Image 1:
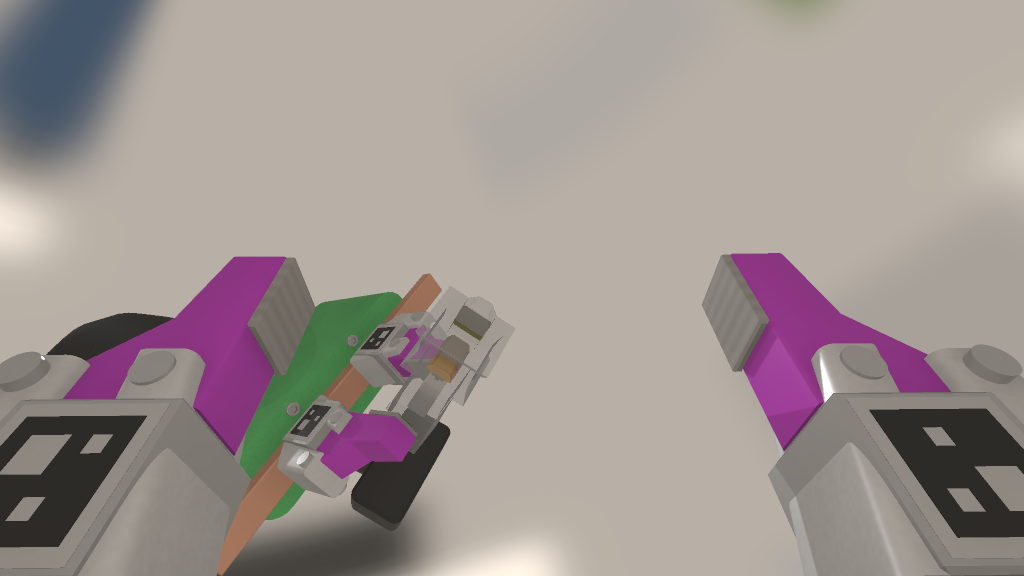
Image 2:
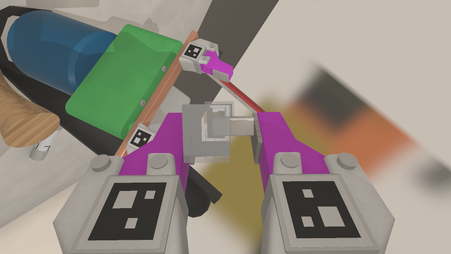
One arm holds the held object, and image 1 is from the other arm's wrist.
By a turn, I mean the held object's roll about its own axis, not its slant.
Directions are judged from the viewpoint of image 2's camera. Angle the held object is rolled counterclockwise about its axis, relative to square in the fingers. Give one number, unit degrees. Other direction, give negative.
0
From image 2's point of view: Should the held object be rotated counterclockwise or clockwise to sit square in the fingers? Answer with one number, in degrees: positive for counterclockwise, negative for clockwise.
0
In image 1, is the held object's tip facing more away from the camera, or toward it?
toward
